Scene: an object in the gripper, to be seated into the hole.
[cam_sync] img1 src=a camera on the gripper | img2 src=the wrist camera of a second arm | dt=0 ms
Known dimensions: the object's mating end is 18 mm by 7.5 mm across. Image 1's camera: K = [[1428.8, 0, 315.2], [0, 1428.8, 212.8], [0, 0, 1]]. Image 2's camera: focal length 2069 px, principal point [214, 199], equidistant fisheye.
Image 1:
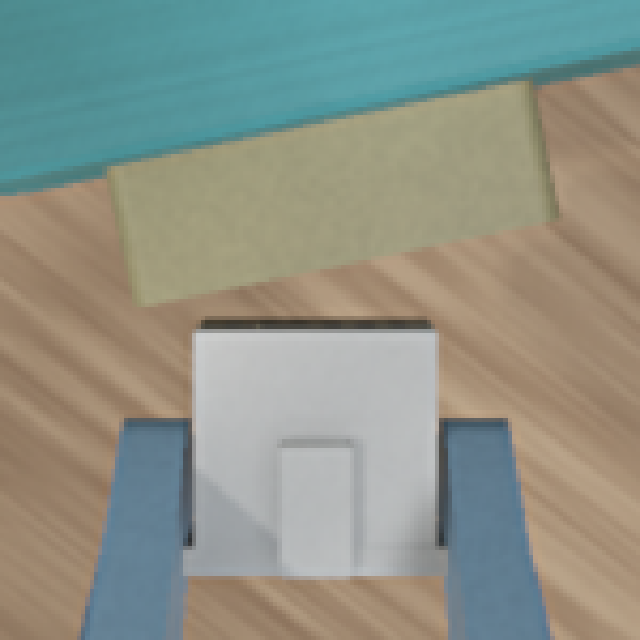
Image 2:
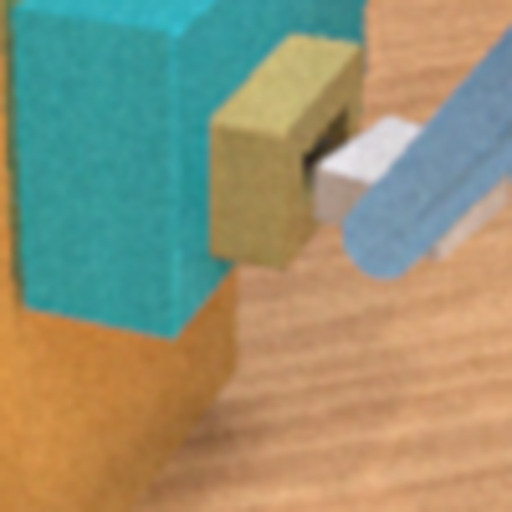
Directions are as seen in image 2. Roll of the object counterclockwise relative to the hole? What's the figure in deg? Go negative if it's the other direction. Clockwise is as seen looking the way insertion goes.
0.0

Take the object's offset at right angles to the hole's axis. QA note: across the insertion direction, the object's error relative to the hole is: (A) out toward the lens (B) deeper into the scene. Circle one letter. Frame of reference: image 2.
A

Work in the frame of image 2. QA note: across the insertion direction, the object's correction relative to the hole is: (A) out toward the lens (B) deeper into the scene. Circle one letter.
B

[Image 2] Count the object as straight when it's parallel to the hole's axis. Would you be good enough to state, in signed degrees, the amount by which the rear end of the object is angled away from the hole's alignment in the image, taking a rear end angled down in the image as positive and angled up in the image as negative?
+5.8°

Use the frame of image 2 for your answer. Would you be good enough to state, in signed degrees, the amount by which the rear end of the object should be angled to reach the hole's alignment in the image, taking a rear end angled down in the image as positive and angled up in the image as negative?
-5.8°

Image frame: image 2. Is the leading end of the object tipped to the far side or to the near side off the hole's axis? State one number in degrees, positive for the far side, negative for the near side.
+10.3
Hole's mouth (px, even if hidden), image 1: [344, 255]
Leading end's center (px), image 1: [315, 322]
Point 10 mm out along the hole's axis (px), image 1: [371, 382]
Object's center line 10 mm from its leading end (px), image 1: [315, 453]
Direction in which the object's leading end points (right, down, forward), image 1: [0.00, -1.00, -0.04]
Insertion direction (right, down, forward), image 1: [-0.20, -0.98, -0.03]
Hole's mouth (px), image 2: [325, 155]
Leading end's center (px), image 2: [350, 166]
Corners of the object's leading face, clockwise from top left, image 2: [314, 165], [386, 116], [383, 167], [312, 219]
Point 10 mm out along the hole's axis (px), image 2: [398, 167]
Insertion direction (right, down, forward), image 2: [-0.93, -0.17, 0.33]
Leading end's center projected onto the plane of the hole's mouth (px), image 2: [317, 160]
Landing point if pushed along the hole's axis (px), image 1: [303, 264]
